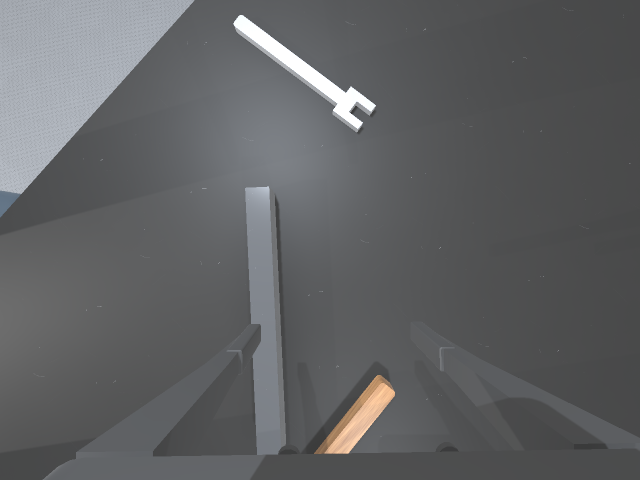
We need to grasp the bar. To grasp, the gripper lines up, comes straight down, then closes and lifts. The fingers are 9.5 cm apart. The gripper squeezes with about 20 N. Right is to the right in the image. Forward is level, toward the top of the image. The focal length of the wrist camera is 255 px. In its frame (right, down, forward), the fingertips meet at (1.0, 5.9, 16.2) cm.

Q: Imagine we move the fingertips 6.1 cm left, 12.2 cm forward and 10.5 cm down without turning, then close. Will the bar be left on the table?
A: Yes

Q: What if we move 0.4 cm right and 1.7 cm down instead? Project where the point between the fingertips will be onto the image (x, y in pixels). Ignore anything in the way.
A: (339, 323)
